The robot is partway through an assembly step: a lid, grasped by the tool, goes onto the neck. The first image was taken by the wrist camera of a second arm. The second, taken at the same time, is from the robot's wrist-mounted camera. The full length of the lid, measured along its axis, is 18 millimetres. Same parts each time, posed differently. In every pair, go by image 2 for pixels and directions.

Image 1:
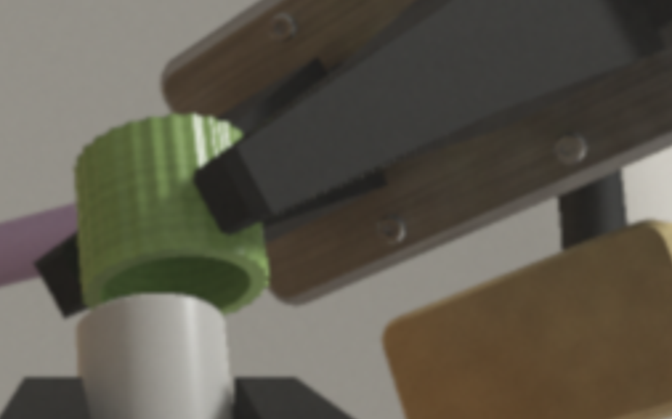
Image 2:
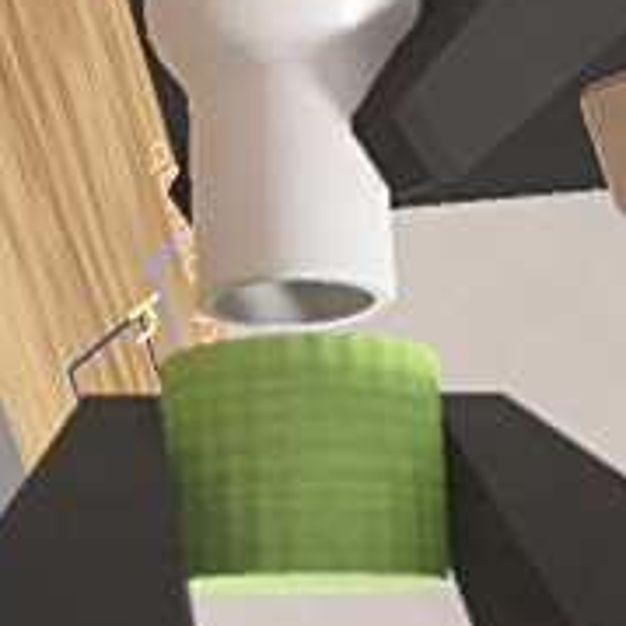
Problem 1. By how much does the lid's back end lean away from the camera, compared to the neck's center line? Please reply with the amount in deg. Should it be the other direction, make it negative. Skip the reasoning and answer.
2
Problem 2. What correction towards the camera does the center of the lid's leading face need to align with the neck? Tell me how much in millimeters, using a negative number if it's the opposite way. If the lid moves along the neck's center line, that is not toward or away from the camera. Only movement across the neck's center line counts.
-5.9
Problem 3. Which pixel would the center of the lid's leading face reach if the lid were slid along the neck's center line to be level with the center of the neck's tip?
(292, 284)

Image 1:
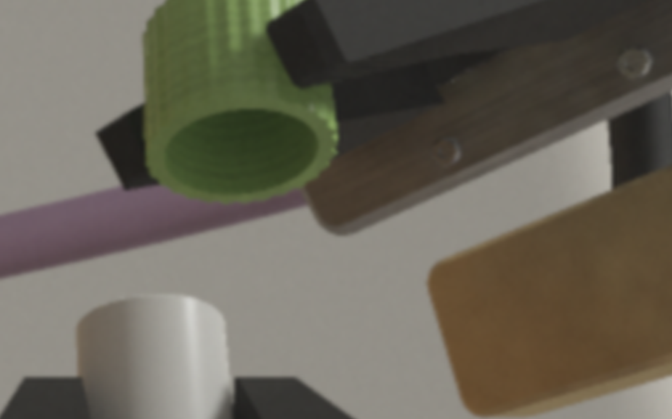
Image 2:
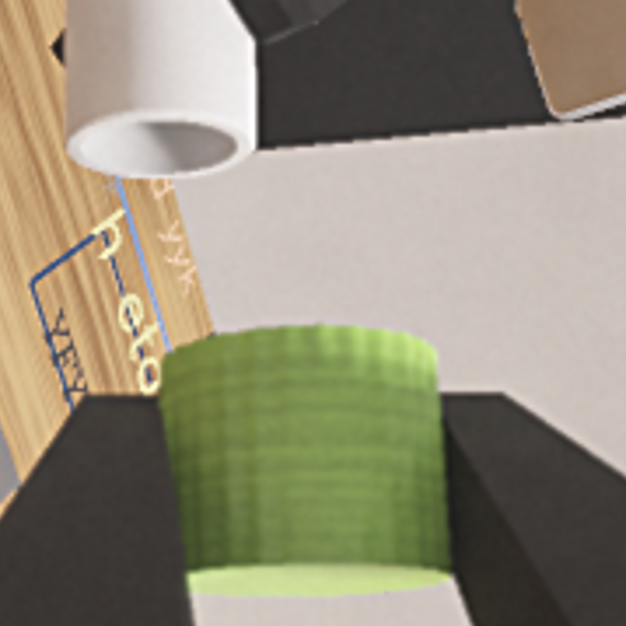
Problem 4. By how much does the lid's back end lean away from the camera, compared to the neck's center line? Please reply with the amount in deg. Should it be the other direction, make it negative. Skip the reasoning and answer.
-2
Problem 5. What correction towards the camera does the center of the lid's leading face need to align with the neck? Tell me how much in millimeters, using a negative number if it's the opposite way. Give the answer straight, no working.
-5.3
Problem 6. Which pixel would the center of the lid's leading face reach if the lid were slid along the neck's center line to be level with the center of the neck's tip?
(289, 123)

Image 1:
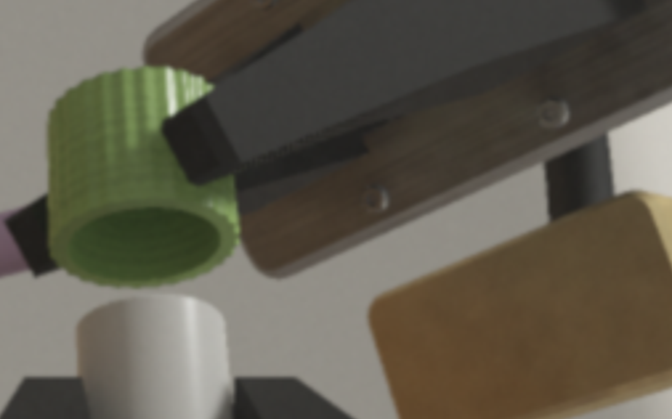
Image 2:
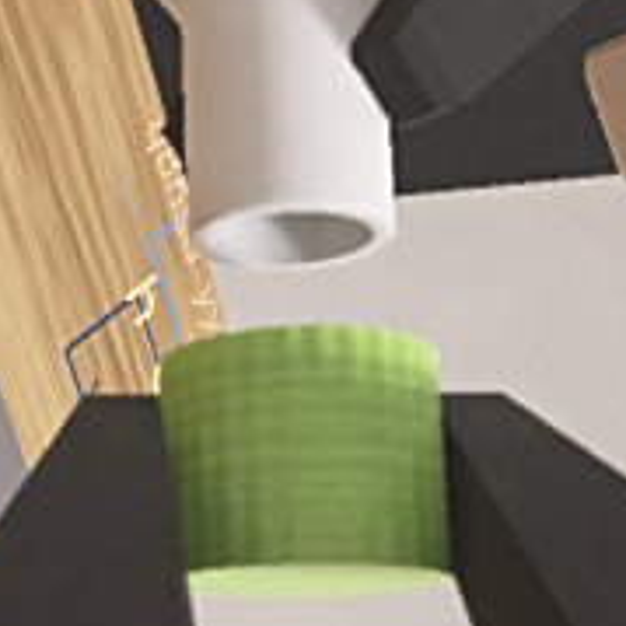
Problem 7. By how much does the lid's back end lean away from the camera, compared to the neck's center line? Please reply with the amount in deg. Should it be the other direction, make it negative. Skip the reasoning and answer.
0
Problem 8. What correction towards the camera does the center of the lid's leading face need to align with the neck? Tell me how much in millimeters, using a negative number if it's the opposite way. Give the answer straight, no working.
0.0
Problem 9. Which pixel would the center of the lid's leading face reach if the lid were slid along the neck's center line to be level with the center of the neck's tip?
(290, 239)

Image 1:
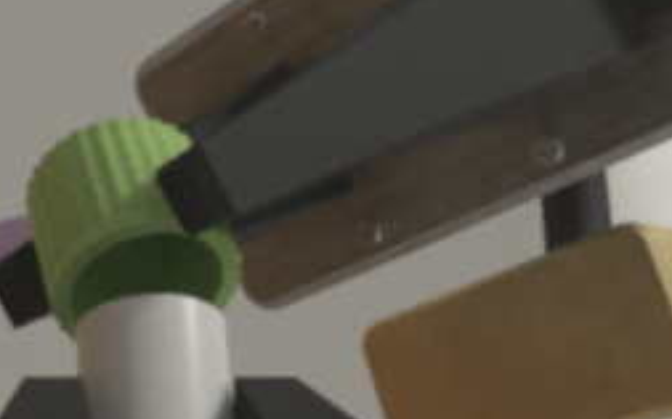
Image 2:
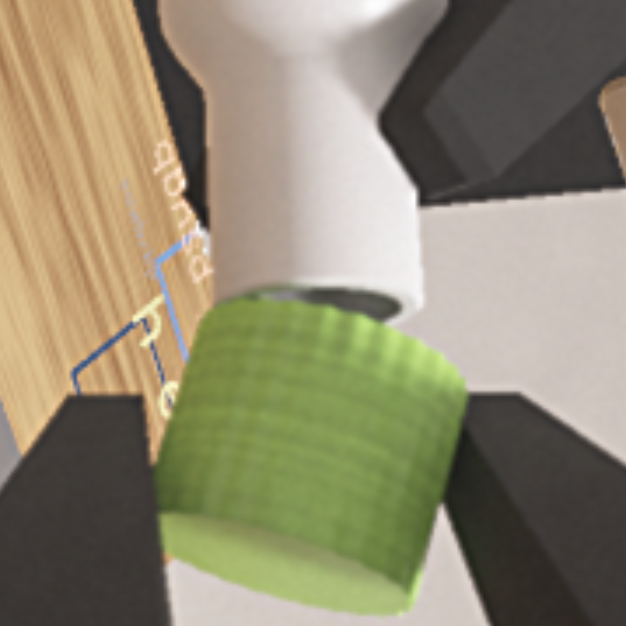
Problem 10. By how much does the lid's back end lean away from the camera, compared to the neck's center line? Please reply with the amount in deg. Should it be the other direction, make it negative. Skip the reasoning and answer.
-7
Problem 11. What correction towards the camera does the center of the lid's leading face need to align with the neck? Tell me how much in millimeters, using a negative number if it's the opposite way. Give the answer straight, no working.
1.5
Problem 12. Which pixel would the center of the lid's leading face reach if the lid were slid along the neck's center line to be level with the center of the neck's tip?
(328, 316)

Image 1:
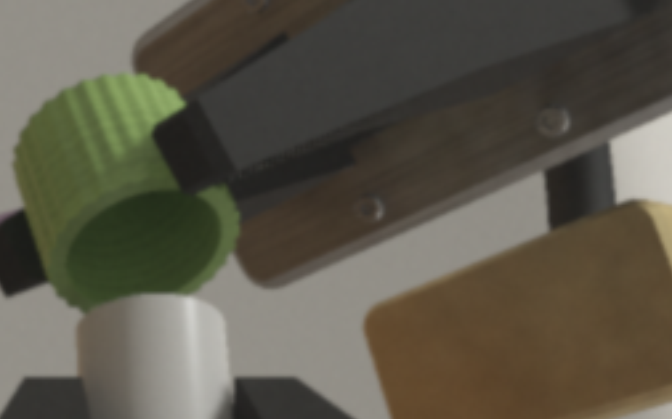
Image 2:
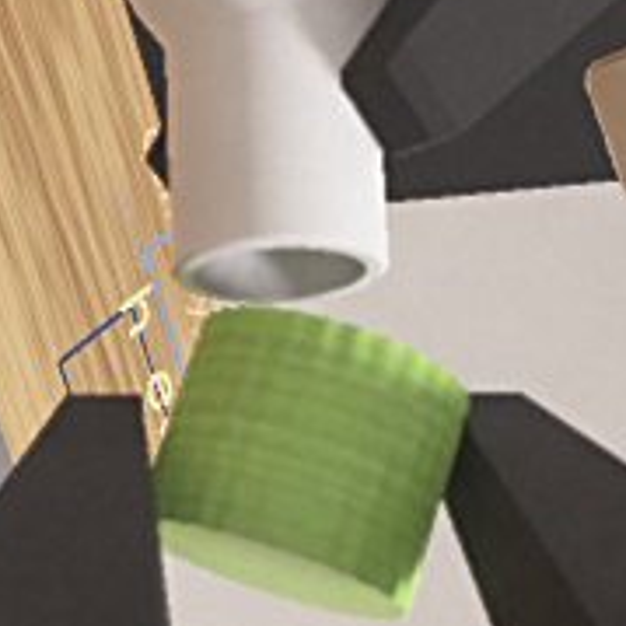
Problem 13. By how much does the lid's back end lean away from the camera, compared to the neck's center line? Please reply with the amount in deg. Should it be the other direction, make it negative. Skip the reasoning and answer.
-4
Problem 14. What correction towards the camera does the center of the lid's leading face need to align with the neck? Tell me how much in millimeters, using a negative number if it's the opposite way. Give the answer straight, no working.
5.9
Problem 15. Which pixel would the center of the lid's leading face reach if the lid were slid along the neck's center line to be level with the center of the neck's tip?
(329, 293)

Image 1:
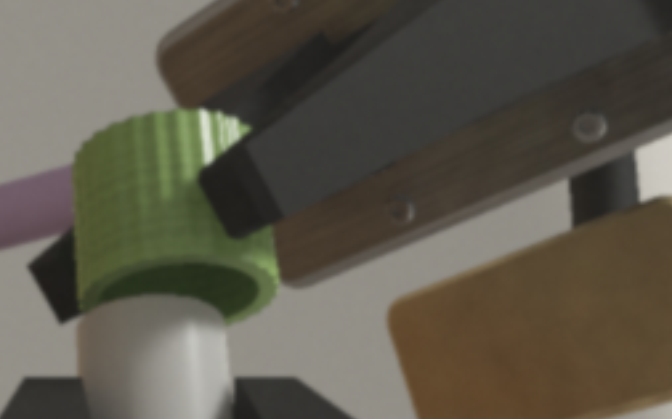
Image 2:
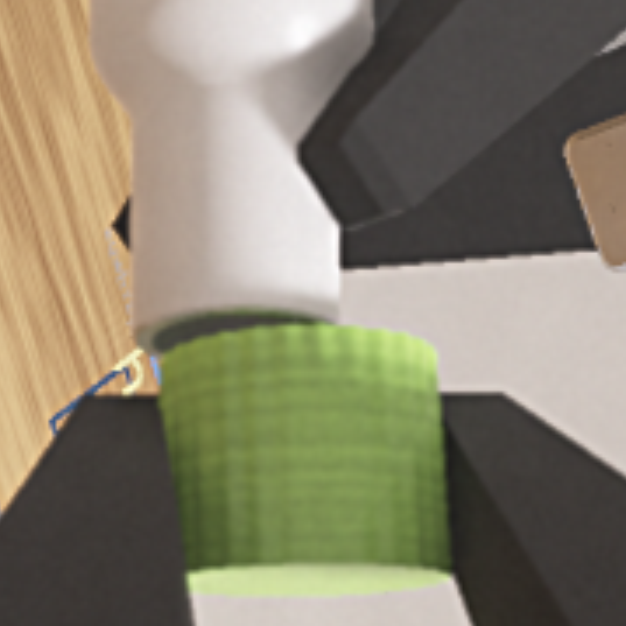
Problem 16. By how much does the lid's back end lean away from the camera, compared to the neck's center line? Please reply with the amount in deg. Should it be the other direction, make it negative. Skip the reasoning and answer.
2
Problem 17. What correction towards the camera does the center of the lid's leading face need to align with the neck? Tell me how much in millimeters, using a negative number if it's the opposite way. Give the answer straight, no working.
0.8
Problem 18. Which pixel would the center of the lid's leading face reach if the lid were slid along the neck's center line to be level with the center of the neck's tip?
(295, 342)
